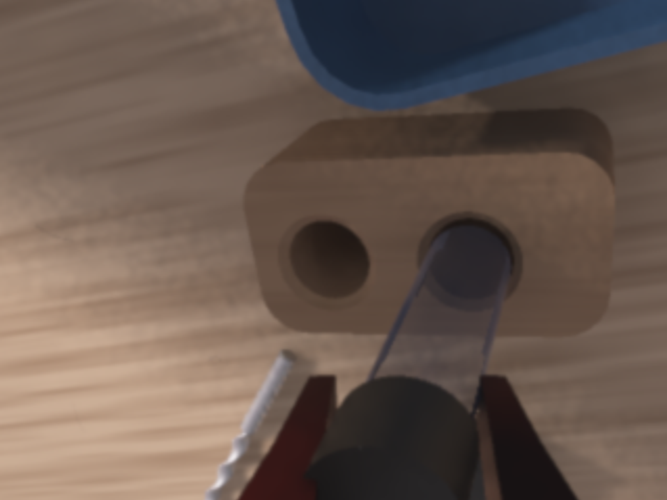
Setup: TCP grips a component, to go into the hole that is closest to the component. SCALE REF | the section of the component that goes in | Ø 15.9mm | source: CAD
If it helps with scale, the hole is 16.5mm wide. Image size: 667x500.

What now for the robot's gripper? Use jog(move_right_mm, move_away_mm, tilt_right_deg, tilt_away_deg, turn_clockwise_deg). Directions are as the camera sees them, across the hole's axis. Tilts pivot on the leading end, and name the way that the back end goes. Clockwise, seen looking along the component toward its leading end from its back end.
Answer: jog(0.0, -0.2, 0, 0, 0)
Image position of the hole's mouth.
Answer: (469, 263)
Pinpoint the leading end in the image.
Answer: (468, 264)
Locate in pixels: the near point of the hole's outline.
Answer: (483, 224)
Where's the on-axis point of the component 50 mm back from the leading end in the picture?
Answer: (416, 409)
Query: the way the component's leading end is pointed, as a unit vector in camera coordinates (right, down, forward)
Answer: [0.21, -0.54, 0.82]
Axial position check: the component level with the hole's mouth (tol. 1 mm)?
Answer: yes
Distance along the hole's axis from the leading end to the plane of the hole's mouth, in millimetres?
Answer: 0.2 mm
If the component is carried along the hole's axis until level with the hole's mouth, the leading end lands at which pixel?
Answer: (469, 264)
